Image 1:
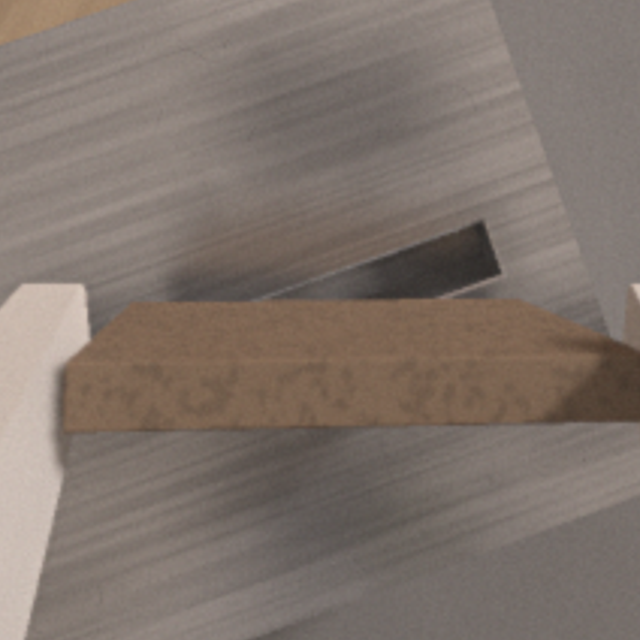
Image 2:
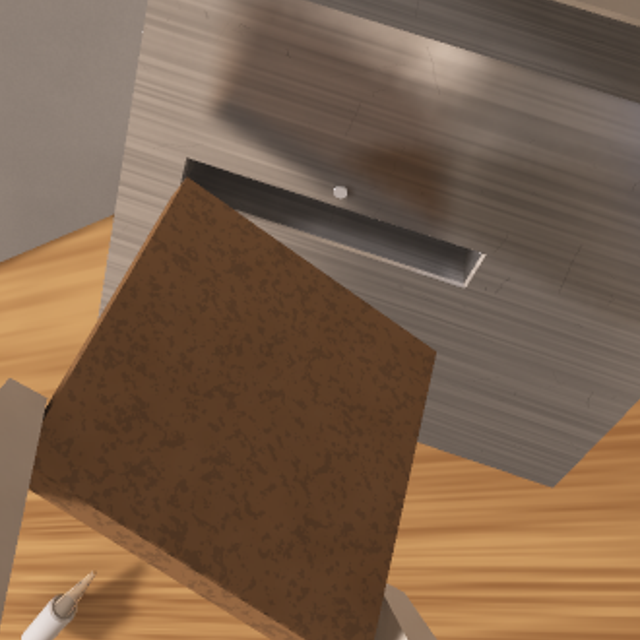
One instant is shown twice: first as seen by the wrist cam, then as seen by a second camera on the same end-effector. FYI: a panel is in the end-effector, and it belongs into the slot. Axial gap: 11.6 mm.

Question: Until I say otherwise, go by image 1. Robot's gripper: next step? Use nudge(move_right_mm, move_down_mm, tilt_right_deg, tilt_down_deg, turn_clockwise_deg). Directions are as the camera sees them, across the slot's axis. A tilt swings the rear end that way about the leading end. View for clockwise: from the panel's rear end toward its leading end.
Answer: nudge(-1.1, 0.6, -4, 4, -19)
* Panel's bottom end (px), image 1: (327, 322)
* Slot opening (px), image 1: (318, 310)
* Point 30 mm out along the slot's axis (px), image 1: (314, 363)
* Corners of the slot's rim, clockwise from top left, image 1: (132, 346), (484, 221), (502, 274), (149, 401)
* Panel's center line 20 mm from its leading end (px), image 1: (338, 345)
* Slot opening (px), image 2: (327, 223)
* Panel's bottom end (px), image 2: (305, 273)
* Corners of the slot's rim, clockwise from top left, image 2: (188, 160), (482, 255), (463, 285), (181, 193)
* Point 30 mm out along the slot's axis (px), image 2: (290, 374)
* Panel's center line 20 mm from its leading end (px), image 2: (264, 381)
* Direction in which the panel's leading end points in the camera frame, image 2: [0.35, -0.67, 0.66]
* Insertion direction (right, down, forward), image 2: [0.26, -0.66, 0.70]
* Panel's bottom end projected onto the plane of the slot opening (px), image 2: (318, 222)
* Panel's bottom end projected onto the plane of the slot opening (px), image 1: (327, 305)
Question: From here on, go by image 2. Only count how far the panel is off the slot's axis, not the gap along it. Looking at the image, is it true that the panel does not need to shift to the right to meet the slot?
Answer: No
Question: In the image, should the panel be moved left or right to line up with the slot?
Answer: Right
